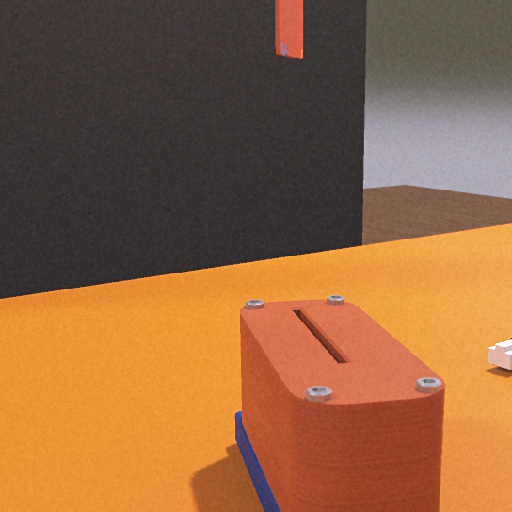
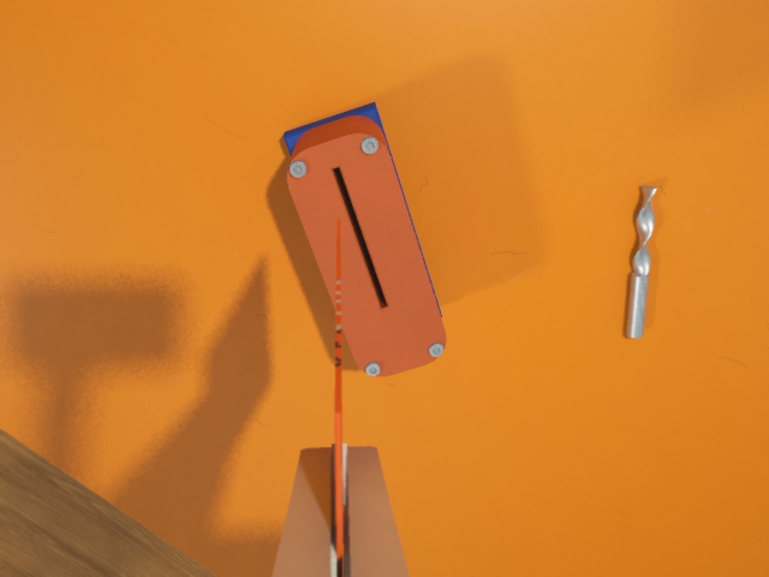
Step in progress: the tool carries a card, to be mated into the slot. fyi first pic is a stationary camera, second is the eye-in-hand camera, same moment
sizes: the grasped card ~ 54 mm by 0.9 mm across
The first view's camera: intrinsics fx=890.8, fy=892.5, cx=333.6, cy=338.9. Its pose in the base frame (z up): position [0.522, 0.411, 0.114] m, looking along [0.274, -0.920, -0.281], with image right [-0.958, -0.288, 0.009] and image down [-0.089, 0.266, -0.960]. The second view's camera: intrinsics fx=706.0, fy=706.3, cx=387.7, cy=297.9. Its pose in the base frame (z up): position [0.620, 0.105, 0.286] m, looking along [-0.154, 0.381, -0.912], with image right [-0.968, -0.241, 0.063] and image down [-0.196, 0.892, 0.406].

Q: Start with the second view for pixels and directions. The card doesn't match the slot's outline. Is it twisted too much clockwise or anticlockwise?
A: clockwise
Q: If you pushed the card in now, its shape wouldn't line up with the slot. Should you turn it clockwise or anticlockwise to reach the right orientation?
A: Turn it anticlockwise.
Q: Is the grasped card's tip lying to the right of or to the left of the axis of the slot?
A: Left
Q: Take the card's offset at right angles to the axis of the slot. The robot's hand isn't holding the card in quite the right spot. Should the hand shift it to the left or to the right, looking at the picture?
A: It should shift it to the right.
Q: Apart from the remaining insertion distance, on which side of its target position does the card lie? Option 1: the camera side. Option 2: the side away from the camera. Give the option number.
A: 1
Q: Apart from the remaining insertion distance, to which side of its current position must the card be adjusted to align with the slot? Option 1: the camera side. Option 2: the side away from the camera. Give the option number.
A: 2
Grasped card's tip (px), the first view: (290, 56)
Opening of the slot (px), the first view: (317, 332)
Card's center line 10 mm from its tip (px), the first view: (290, 15)
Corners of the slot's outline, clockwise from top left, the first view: (292, 308), (300, 307), (349, 362), (339, 362)
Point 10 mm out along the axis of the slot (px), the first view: (318, 297)
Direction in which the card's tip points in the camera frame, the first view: [-0.01, 0.96, 0.28]
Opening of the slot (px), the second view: (361, 241)
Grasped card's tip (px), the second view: (339, 318)
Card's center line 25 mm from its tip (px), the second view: (339, 365)
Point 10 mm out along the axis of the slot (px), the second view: (362, 251)
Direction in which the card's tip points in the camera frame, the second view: [-0.06, -0.41, 0.91]
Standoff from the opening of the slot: 72.4 mm
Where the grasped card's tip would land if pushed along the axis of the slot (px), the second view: (339, 230)
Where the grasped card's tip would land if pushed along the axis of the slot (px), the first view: (292, 327)
